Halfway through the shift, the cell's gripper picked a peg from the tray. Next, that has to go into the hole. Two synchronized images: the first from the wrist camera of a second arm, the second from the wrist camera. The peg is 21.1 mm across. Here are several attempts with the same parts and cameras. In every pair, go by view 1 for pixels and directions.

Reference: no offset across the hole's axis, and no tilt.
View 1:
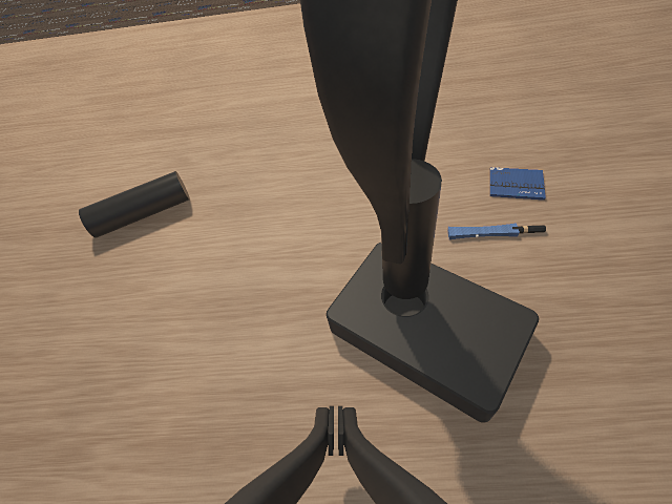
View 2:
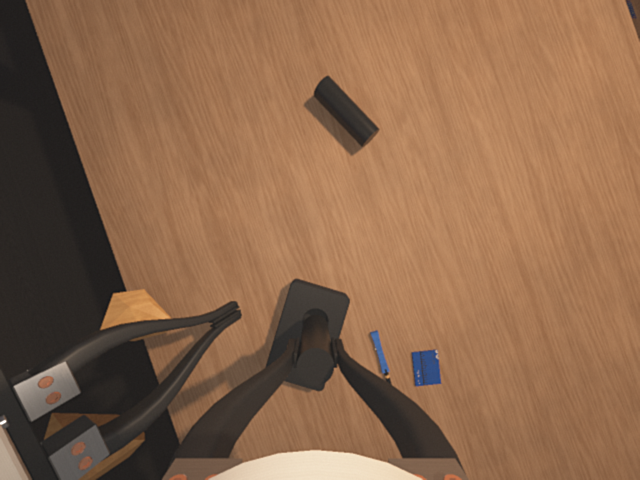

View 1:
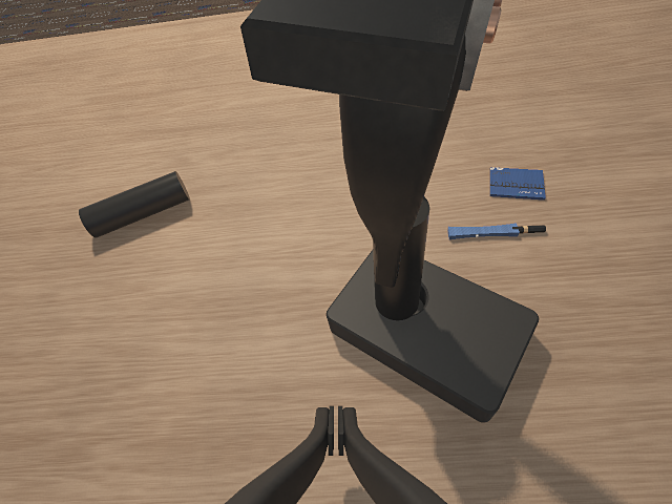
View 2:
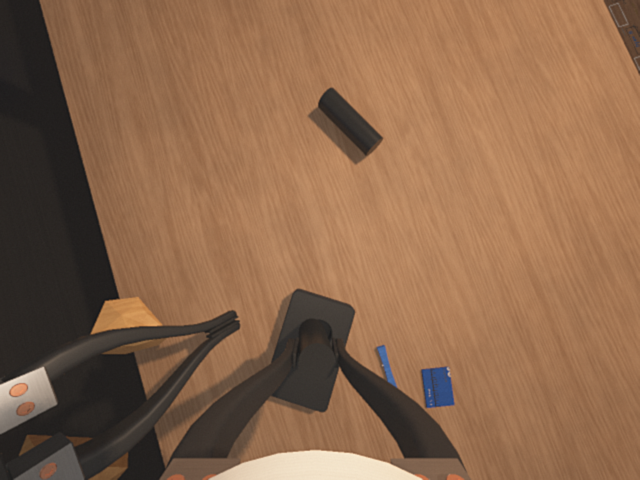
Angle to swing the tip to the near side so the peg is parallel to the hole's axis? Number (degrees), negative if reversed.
-3.5
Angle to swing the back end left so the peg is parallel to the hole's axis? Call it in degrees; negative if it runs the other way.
0.7
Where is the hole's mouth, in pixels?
(404, 295)
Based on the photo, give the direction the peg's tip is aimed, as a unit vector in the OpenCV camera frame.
[0.10, 0.62, 0.78]

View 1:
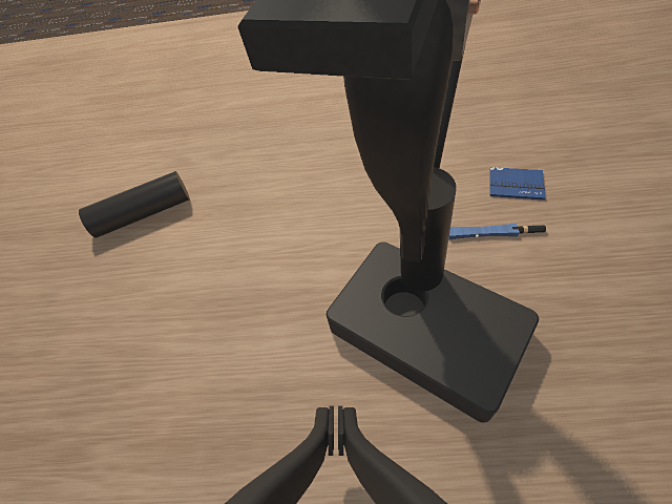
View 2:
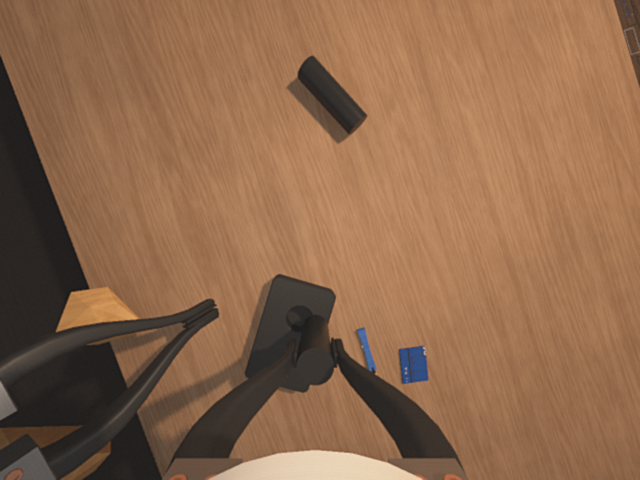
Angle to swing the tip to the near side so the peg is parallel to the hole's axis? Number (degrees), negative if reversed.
3.0
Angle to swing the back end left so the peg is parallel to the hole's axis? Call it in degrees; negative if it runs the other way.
-1.3
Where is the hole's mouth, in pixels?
(404, 295)
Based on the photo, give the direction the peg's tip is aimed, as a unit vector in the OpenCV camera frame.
[0.15, 0.53, 0.83]

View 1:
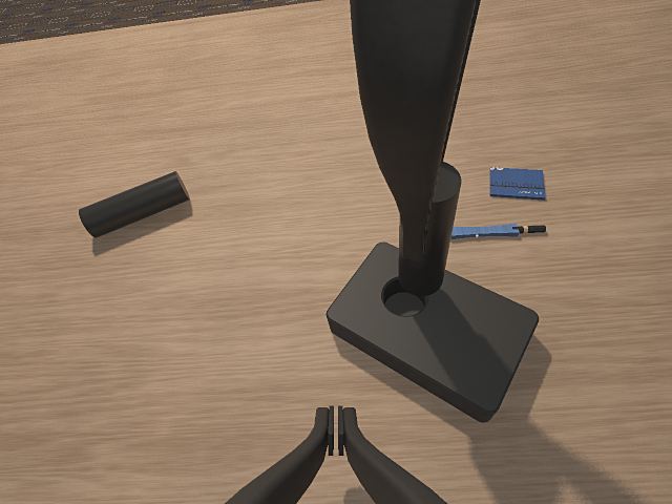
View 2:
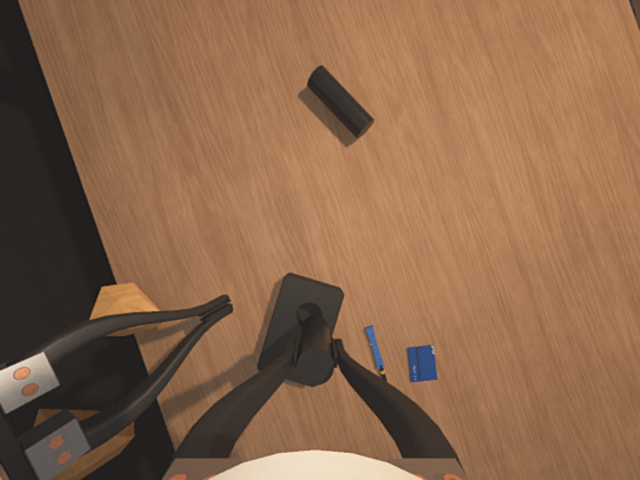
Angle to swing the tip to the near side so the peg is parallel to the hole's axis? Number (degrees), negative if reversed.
0.0
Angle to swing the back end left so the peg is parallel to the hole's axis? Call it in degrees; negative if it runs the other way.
0.0
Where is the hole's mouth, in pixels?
(404, 295)
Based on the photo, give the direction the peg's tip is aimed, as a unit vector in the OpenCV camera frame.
[0.12, 0.58, 0.81]
